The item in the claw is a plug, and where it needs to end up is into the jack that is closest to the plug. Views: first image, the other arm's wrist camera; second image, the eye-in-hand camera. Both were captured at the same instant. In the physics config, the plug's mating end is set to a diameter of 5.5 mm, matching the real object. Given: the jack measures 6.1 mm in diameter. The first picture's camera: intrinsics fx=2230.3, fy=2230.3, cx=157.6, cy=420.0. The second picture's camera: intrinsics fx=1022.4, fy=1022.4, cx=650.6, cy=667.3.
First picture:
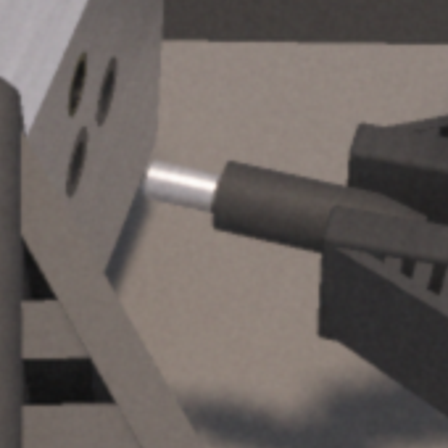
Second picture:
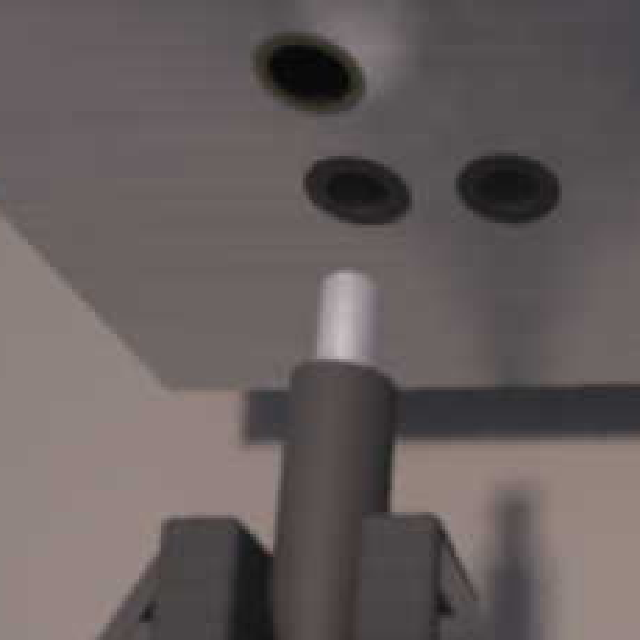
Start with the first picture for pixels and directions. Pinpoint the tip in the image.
(145, 177)
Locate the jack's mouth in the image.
(76, 162)
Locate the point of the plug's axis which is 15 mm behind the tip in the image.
(250, 201)
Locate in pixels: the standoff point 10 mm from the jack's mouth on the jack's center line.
(146, 177)
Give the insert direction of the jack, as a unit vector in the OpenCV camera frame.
[-0.96, -0.23, 0.14]
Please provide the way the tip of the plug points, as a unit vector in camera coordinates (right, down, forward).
[-0.96, -0.23, 0.18]
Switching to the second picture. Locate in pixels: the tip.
(353, 282)
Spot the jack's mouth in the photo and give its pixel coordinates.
(358, 192)
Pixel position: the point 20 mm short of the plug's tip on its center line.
(337, 476)
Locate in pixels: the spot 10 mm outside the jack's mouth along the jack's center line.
(354, 284)
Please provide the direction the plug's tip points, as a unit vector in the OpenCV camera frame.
[0.00, -0.97, 0.24]
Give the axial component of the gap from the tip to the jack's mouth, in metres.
0.0099
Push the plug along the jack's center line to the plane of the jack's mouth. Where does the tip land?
(358, 192)
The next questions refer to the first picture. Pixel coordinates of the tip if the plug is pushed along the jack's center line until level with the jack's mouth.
(76, 162)
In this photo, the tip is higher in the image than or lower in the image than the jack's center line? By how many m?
0.0000 m
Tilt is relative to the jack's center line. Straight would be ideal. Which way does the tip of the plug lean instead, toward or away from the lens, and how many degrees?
Away from the lens, 2°
